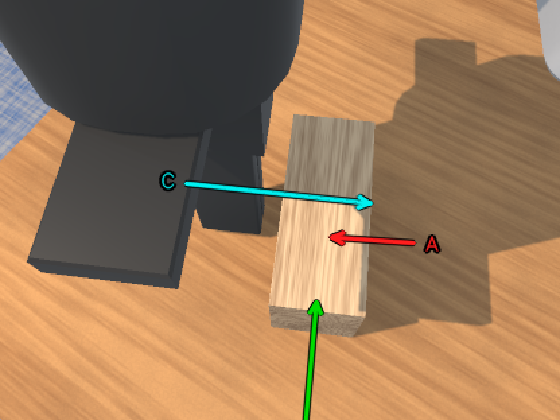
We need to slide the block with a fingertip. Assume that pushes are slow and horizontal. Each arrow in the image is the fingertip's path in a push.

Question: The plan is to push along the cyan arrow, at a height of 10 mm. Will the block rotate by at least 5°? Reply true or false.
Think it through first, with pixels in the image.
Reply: The push goes from [186, 183] to [369, 203].
In the image, it goes mostly right.
The center of mass is at [322, 225]. Projected to the push's height, it's at [321, 231].
The push's line passes above the center of mass.
Pushing right, above the center of mass, turns it clockwise.
Answer: true
